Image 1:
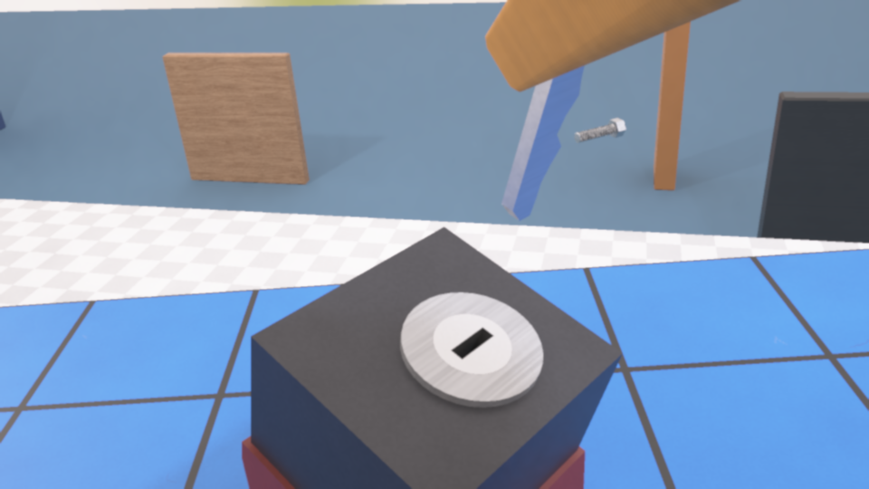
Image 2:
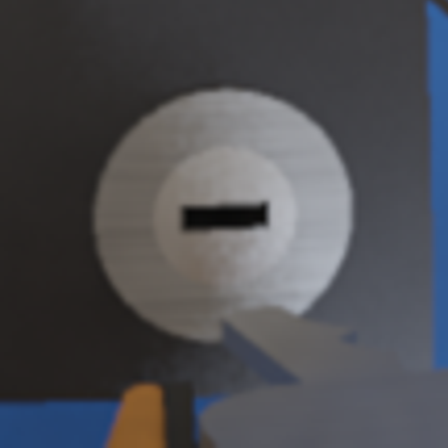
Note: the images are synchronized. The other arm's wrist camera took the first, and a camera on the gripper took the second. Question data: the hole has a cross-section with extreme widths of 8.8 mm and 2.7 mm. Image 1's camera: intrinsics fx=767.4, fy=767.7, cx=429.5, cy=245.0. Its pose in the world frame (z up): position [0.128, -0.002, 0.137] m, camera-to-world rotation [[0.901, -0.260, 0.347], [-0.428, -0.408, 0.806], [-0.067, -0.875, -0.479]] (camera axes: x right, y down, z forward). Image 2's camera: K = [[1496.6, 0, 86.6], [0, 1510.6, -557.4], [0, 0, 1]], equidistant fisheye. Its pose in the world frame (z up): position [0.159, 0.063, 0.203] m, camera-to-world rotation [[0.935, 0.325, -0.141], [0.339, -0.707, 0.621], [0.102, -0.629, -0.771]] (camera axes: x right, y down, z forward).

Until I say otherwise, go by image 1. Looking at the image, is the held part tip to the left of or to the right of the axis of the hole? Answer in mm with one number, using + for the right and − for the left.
2

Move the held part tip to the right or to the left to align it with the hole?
Left

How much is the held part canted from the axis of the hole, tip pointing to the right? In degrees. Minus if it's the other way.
-1

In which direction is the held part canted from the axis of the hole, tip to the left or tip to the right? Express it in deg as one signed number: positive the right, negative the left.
-1

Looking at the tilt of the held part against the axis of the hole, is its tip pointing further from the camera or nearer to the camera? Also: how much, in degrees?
1° nearer

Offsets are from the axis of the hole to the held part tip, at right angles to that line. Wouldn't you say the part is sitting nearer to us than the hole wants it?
Yes

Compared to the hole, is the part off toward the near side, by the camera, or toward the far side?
Toward the near side, 5 mm.
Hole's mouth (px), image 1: [472, 343]
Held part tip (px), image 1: [519, 214]
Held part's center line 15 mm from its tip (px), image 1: [547, 124]
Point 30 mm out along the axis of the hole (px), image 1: [509, 209]
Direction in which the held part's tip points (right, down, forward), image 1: [-0.17, 0.76, 0.62]
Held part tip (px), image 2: [264, 319]
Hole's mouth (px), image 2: [225, 217]
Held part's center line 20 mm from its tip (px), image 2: [343, 374]
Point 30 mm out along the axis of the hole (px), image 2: [300, 261]
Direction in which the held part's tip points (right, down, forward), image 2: [-0.14, 0.37, 0.92]
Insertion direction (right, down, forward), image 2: [-0.11, 0.37, 0.92]
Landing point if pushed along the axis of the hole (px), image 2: [188, 256]
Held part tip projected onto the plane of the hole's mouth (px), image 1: [475, 366]

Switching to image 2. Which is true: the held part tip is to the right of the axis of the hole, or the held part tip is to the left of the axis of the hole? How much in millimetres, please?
4 mm left

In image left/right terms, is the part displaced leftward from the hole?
Yes
